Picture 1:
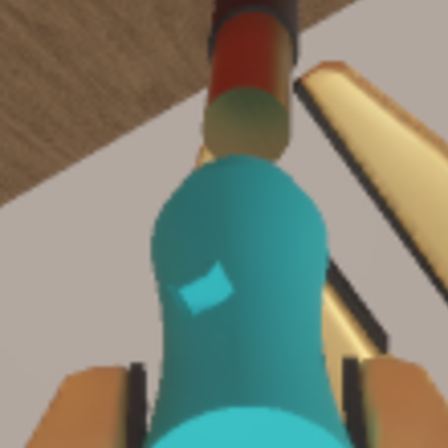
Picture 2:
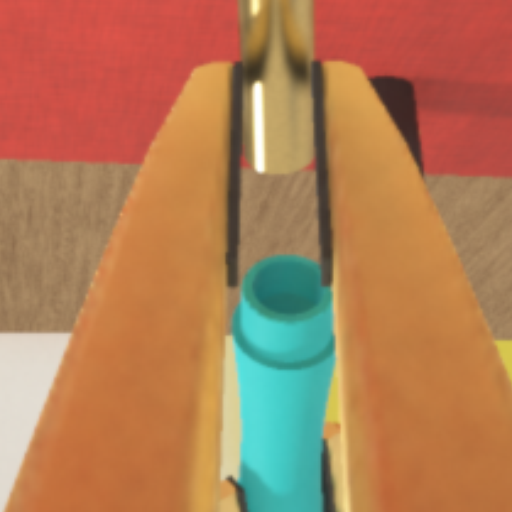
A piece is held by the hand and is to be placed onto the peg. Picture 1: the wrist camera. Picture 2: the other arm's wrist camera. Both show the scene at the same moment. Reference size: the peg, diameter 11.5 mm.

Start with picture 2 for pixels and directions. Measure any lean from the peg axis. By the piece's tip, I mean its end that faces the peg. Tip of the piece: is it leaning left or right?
Right.

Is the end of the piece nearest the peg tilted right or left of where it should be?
right

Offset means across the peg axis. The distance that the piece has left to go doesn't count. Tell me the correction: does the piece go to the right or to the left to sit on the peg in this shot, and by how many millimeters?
To the left, 1.0 millimeters

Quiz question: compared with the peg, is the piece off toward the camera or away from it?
Toward it
